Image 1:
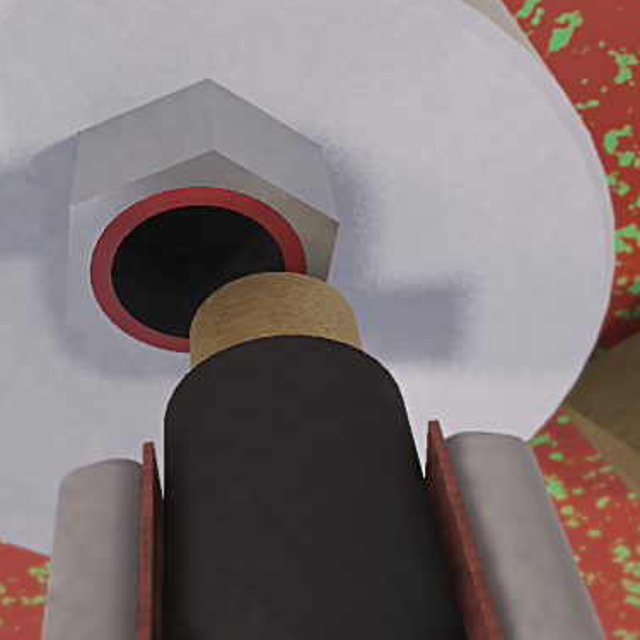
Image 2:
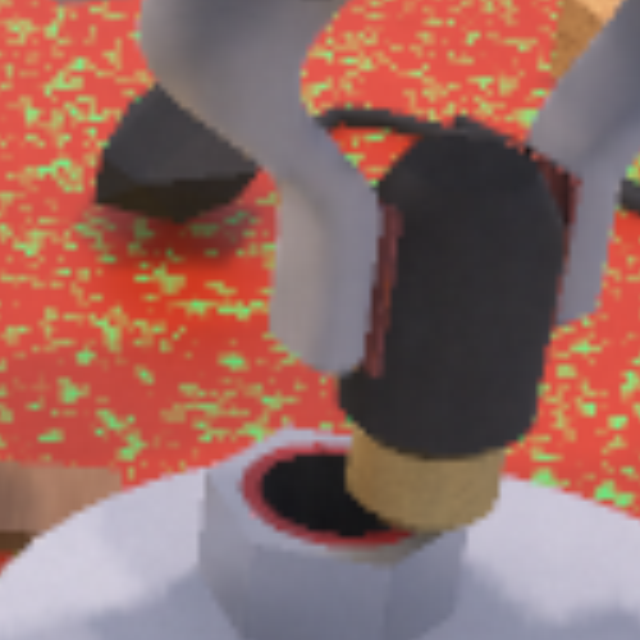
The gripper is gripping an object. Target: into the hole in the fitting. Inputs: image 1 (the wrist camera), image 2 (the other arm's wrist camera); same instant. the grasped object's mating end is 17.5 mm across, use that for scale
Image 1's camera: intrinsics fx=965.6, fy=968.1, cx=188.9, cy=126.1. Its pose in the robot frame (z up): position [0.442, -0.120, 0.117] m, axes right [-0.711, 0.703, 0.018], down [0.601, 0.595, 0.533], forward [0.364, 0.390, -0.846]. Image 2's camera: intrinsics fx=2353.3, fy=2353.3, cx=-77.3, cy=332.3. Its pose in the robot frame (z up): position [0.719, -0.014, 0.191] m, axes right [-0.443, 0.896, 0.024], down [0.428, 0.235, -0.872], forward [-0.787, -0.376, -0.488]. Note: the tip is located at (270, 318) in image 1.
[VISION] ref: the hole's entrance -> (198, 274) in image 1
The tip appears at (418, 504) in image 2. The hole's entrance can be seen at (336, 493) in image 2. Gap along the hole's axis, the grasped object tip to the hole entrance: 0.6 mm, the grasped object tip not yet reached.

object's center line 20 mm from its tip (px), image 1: (291, 476)
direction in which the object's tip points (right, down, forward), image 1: [-0.02, -0.53, 0.85]
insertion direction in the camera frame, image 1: [-0.02, -0.53, 0.85]
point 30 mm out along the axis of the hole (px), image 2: (366, 268)
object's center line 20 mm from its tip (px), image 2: (441, 356)
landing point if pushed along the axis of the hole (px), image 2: (418, 508)
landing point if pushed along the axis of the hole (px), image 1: (270, 314)
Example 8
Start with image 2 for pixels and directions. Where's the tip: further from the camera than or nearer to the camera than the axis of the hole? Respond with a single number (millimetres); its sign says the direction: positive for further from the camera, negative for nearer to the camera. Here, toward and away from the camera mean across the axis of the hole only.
-0.6
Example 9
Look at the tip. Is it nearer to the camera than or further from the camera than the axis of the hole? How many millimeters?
0.6 mm nearer
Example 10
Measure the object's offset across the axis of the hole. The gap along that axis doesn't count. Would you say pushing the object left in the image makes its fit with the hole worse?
No
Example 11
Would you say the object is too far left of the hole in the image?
No
